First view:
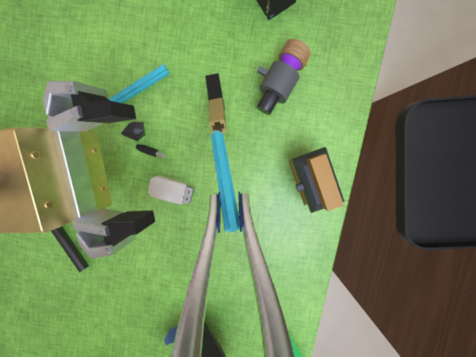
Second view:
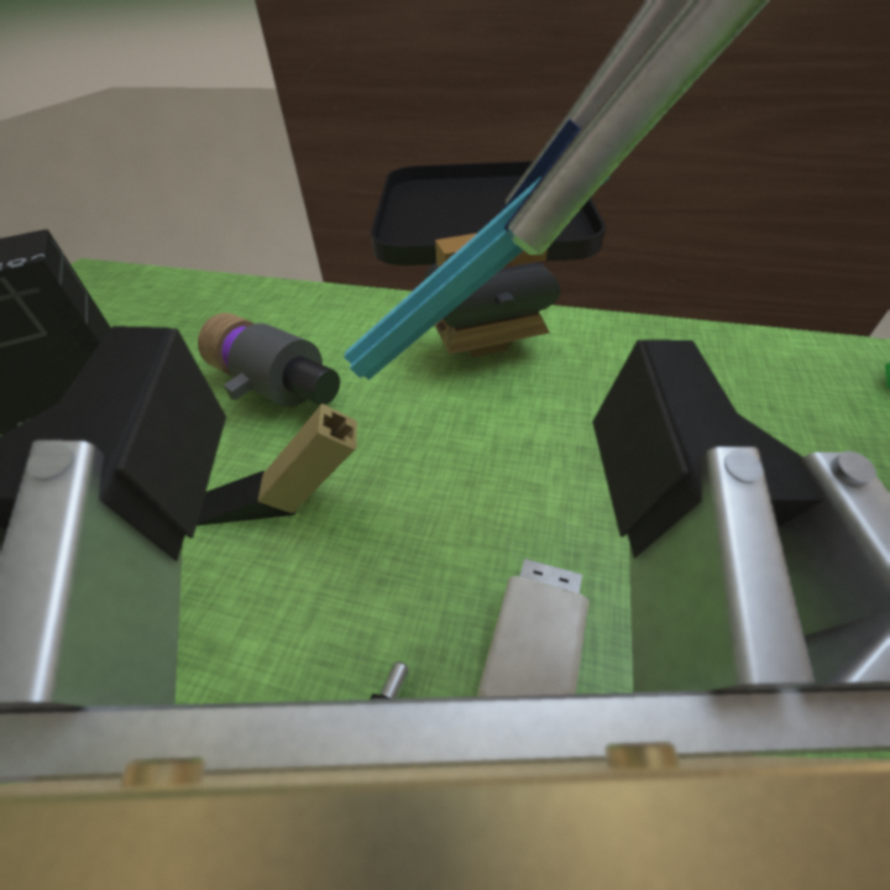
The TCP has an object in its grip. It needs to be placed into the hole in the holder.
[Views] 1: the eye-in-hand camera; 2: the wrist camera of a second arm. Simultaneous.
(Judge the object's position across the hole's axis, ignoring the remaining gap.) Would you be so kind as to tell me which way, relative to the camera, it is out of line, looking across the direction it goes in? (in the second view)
Toward the camera
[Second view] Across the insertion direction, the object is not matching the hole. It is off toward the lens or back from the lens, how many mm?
Toward the lens, 3.6 mm.
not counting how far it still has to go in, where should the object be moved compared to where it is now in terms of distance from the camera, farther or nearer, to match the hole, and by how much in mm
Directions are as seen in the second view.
farther, 3.6 mm
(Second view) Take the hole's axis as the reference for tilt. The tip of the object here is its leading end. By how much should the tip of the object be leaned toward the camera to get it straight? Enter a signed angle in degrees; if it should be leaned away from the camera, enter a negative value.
-6.9°
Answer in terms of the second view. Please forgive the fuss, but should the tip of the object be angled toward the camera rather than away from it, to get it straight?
No
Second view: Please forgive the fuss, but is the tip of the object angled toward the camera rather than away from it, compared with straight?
Yes
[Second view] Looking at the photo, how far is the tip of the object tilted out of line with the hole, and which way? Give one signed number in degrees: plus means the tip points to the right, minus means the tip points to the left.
-7.6°
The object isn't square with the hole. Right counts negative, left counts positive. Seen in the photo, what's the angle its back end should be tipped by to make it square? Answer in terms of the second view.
7.6°
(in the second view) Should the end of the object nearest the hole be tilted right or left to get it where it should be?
right
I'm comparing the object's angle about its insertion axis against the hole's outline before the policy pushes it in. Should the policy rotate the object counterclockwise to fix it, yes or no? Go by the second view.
Yes.
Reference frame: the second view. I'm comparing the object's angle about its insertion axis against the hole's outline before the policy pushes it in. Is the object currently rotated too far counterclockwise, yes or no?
No.
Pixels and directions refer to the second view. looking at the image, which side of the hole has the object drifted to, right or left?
left
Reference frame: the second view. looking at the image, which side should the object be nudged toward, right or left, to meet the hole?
right
